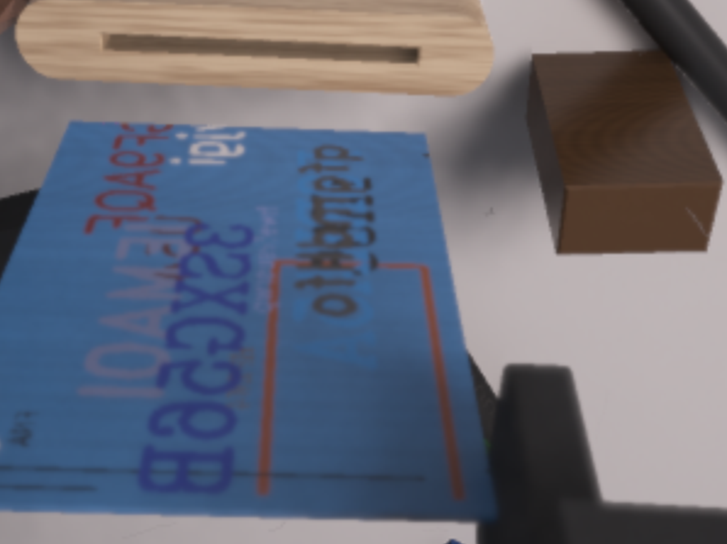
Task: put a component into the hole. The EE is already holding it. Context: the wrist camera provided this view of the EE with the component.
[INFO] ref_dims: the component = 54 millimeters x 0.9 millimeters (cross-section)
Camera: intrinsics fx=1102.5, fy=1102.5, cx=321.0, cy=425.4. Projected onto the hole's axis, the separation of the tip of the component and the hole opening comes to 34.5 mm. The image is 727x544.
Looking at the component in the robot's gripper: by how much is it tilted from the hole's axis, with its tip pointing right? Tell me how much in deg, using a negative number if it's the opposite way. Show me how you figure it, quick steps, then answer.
Tip at (248, 129)
50 mm back along its center line: (228, 304)
If it were straight, that would be at (217, 303)
The difference has a component of 10.3 px right
At about 8.61 px/mm, that's 10.3 / 8.61 = 1.2 mm
Its tail end leans asin(1.2 / 50) = 1° that way, so its tip points left
So: -1
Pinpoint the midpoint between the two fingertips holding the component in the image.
(215, 431)
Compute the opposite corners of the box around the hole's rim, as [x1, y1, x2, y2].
[101, 34, 418, 64]
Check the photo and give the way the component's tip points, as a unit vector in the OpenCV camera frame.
[0.00, -0.62, 0.78]
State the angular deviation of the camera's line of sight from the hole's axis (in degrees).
20°
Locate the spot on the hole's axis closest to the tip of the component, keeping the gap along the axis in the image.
(245, 128)
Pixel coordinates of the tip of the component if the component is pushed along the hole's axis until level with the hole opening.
(262, 50)
